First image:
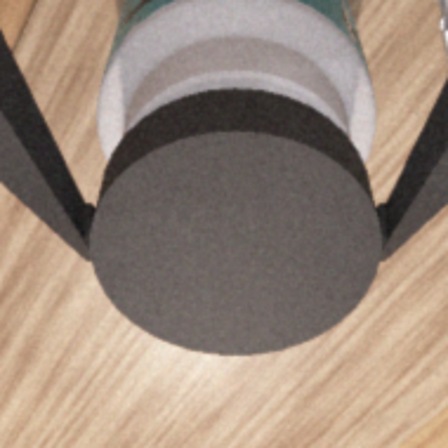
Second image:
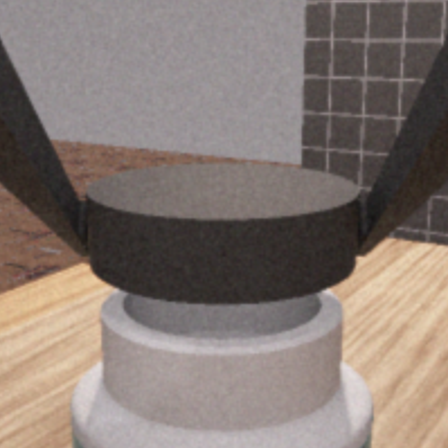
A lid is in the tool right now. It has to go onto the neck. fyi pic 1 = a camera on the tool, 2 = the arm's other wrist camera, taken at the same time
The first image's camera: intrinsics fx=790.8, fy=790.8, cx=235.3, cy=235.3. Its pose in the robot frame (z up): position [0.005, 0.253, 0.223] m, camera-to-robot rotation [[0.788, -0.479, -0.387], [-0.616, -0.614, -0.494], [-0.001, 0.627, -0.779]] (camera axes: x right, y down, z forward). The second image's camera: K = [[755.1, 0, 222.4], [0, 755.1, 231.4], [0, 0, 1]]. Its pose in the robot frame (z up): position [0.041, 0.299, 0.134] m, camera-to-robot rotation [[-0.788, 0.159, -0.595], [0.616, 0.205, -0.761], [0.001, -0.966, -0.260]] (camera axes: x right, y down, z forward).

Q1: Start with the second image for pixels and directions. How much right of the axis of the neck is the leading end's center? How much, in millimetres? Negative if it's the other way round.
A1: 0.2

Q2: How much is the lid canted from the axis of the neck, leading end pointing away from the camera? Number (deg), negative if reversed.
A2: 0

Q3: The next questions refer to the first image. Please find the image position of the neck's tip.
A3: (236, 181)

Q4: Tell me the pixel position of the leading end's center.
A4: (235, 207)

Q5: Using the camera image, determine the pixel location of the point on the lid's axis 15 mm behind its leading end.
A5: (235, 251)

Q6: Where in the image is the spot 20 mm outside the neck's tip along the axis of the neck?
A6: (236, 236)

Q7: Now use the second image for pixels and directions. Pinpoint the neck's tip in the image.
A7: (222, 300)

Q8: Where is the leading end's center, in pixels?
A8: (222, 258)

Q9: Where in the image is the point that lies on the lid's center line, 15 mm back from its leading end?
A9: (222, 193)

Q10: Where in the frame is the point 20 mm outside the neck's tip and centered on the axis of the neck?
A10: (222, 214)

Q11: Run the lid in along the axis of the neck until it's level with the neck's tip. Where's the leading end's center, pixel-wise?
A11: (222, 299)

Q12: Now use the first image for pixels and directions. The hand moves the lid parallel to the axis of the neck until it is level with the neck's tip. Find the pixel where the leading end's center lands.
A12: (235, 182)
